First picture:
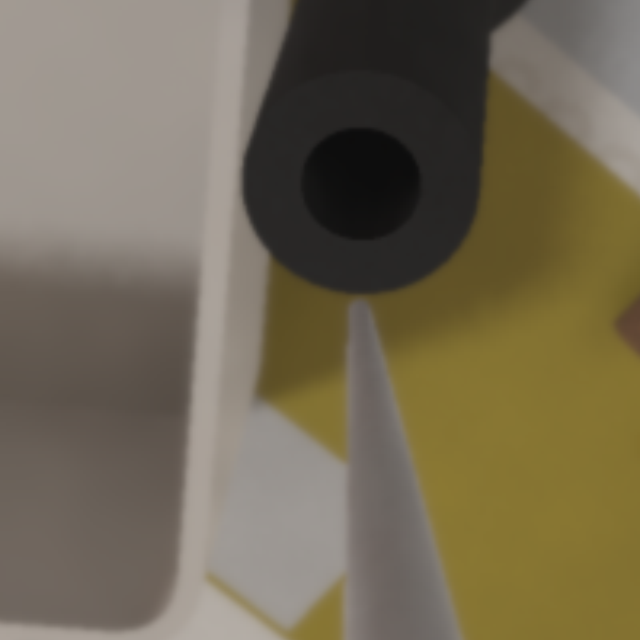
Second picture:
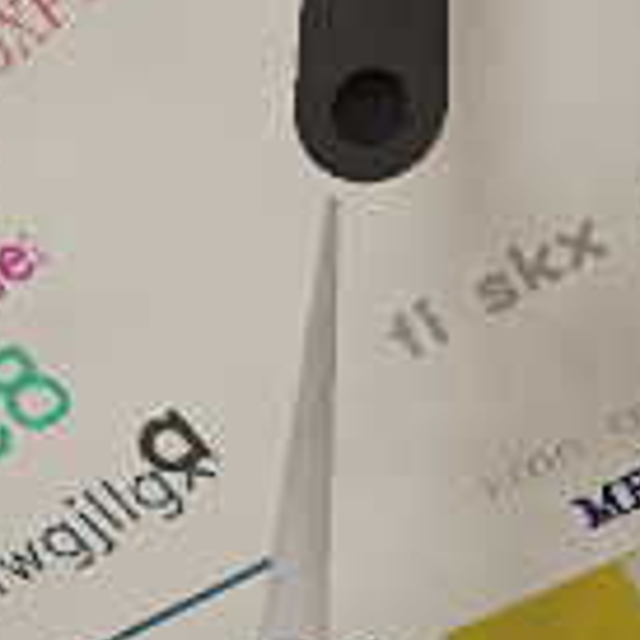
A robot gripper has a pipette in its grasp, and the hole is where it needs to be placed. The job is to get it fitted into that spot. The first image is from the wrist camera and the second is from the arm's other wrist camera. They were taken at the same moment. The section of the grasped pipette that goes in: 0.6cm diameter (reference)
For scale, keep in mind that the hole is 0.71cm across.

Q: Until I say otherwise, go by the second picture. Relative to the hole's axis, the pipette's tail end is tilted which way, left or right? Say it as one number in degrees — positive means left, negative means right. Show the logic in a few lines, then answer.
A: Tip at (333, 202)
30 mm back along its center line: (307, 483)
If it were straight, that would be at (320, 452)
The difference has a component of 11.8 px left
At about 12.12 px/mm, that's 11.8 / 12.12 = 1.0 mm
Its tail end leans asin(1.0 / 30) = 2° that way, so its tip points right
Final answer: 2
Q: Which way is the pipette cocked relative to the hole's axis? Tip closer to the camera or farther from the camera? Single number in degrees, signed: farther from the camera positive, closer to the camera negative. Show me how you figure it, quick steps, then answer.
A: Tip at (333, 202)
30 mm back along its center line: (307, 483)
If it were straight, that would be at (320, 452)
The difference has a component of 32.5 px farther from the camera
At about 9.82 px/mm, that's 32.5 / 9.82 = 3.3 mm
Its tail end leans asin(3.3 / 30) = 6° that way, so its tip points closer to the camera
Final answer: -6
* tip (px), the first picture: (359, 309)
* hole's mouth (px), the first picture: (361, 184)
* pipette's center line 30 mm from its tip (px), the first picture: (392, 563)
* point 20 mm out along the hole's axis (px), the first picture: (335, 311)
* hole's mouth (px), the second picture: (370, 108)
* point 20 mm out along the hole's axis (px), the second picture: (364, 260)
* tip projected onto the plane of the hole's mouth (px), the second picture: (338, 108)
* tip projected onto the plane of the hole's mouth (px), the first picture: (373, 229)
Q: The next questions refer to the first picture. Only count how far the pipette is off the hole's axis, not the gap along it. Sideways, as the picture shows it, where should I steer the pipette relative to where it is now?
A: Further left
